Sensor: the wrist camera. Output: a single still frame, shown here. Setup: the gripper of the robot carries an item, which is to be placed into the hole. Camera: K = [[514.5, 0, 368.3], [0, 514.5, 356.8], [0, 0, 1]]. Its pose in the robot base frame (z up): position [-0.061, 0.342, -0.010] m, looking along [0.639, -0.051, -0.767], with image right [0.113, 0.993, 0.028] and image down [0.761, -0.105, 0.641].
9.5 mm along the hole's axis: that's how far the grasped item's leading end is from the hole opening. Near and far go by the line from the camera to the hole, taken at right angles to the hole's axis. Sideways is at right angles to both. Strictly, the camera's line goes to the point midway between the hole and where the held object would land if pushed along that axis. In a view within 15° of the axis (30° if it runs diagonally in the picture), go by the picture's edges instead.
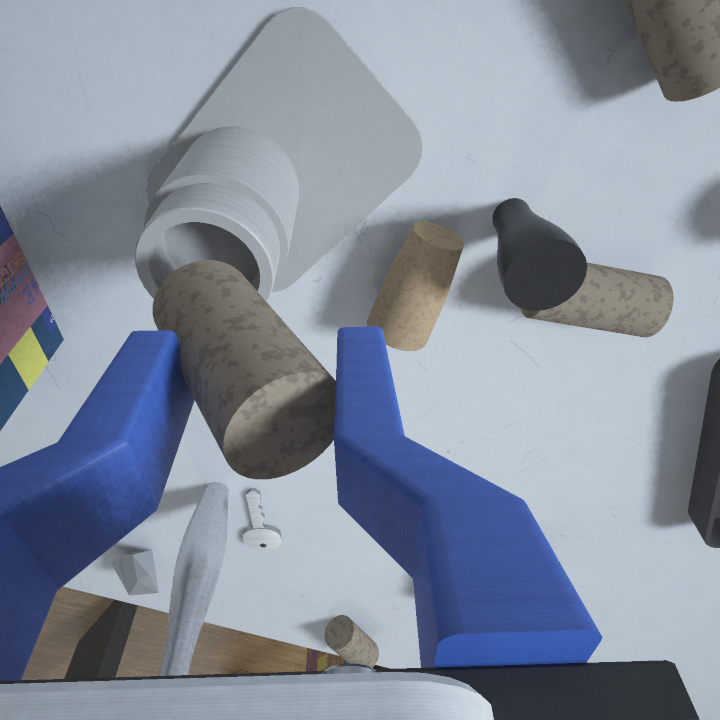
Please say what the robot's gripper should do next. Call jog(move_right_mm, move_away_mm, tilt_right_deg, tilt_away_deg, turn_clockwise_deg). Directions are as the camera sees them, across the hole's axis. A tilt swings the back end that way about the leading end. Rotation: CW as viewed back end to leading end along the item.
jog(-2.5, -2.1, -25, 17, 0)
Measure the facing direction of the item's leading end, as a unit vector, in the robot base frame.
[-0.03, -0.50, -0.86]
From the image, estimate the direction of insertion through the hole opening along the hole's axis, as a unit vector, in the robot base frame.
[0.00, 0.00, -1.00]
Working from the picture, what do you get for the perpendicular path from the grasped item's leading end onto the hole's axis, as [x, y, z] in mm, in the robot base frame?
[-3.2, -0.9, 0.0]
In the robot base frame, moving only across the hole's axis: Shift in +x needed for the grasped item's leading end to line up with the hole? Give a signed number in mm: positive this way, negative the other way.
-3.2
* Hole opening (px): (205, 272)
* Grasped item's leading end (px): (204, 306)
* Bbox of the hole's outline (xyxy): [149, 222, 260, 316]
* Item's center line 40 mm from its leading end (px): (277, 412)
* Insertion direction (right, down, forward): [-0.03, -0.64, 0.77]
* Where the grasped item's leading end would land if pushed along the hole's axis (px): (213, 283)
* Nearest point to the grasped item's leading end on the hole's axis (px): (196, 294)
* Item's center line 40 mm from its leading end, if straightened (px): (151, 444)
